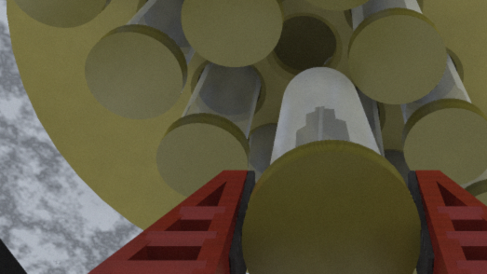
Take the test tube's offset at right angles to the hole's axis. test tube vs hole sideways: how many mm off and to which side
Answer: 6.8 mm, right
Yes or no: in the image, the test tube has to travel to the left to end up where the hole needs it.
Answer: Yes
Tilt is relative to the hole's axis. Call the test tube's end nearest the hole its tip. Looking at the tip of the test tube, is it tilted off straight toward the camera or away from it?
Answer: Away
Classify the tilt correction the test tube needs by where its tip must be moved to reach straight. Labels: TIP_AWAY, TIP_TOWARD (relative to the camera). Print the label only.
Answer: TIP_TOWARD
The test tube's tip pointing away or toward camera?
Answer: away
